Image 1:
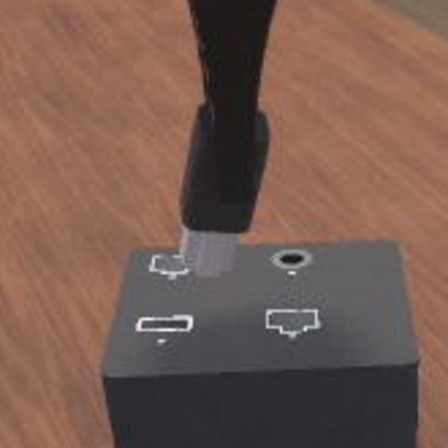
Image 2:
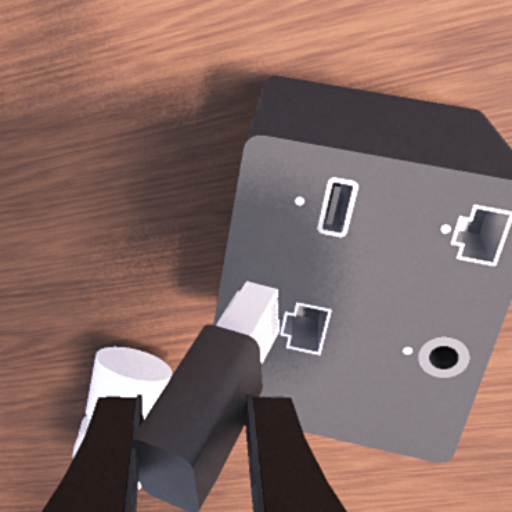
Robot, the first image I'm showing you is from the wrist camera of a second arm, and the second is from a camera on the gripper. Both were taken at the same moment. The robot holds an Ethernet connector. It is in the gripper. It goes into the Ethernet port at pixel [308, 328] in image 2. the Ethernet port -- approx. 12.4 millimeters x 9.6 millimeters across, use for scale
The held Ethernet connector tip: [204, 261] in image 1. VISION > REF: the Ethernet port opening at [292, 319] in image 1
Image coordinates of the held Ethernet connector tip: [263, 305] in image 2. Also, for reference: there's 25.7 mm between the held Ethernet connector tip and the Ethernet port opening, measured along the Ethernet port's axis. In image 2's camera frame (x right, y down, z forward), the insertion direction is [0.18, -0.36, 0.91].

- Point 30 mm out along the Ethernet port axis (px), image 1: [286, 218]
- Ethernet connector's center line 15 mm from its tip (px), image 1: [214, 215]
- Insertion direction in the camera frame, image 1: [-0.02, 0.82, 0.57]
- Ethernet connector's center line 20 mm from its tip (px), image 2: [222, 376]
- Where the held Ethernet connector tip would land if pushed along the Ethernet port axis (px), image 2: [271, 248]
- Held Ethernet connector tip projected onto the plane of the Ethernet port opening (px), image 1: [214, 349]

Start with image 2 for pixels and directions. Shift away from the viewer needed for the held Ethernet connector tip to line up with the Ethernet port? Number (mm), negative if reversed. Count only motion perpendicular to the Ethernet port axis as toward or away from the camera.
21

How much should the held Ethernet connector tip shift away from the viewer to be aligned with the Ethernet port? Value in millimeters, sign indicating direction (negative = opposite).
21

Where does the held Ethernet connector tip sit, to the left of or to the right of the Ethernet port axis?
Left

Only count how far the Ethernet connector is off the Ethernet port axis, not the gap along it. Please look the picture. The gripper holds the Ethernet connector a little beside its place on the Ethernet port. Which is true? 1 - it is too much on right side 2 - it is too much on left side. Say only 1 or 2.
2

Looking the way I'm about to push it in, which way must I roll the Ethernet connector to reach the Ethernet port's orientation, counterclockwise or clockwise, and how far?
Clockwise, 10°.

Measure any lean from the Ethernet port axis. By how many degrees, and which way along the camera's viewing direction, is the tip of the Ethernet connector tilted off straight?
13° toward the camera

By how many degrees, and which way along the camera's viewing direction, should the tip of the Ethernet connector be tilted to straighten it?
13° away from the camera

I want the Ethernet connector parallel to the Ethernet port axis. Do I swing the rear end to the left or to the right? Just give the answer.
Right
